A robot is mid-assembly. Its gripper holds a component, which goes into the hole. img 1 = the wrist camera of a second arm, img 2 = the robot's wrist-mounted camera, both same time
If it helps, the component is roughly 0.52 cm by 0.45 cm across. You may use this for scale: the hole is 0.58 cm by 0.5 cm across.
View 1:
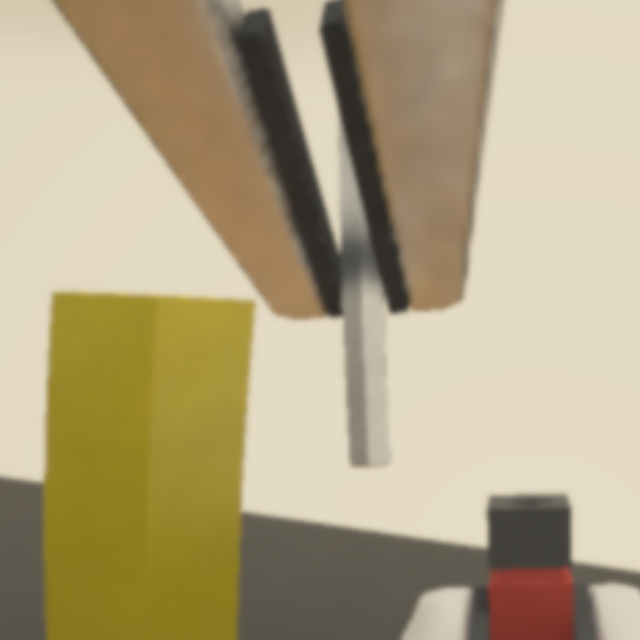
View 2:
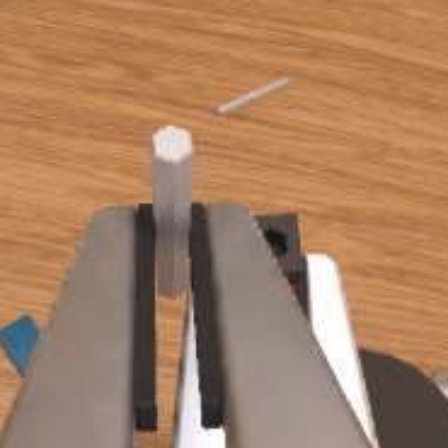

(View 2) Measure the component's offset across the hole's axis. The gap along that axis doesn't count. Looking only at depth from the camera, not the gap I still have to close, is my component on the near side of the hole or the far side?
It's on the near side.

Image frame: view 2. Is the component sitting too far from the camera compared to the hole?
No

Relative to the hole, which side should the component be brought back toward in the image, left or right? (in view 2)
Right

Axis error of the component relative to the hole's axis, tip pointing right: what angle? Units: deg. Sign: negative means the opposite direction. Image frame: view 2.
0
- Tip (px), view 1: (370, 466)
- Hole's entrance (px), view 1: (528, 500)
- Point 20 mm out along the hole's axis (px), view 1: (524, 335)
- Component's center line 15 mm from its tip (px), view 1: (364, 333)
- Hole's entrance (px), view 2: (271, 243)
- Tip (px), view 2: (170, 285)
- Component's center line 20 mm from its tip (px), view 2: (171, 237)
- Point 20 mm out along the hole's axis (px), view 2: (286, 193)
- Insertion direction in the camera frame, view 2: [-0.03, 0.42, 0.91]
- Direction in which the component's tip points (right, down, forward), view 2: [-0.02, 0.42, 0.91]
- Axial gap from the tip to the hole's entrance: 6 mm
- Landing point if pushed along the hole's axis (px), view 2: (170, 296)
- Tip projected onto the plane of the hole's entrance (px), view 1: (373, 516)

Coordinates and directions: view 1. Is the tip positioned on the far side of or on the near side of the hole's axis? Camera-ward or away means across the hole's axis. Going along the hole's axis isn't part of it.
Near side

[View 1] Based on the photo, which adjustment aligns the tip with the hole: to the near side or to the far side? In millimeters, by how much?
7 mm to the far side
